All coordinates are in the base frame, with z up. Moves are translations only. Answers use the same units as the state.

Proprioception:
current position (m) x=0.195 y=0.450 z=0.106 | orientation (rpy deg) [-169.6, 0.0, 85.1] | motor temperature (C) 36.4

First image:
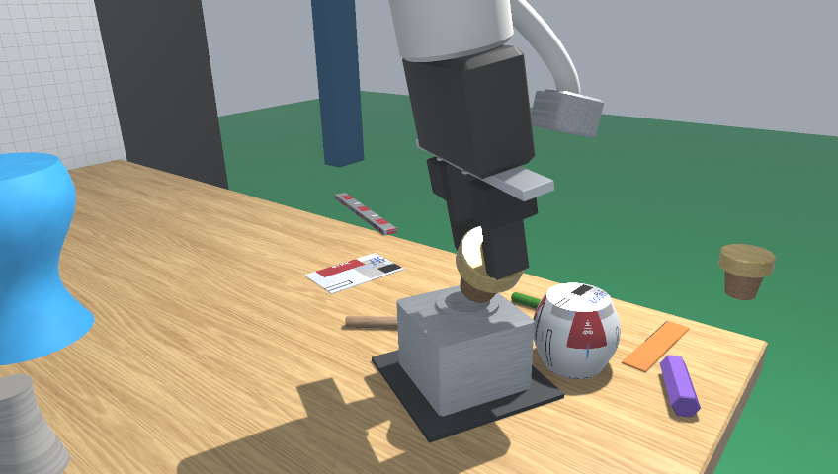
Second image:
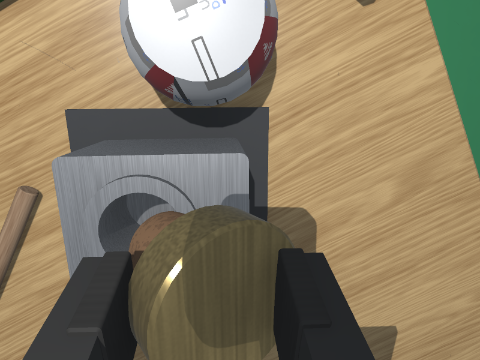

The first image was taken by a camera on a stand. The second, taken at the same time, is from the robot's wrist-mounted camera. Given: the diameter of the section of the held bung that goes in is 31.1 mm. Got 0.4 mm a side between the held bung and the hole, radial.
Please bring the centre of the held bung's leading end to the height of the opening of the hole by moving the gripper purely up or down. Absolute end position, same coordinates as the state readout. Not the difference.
x=0.195 y=0.450 z=0.090
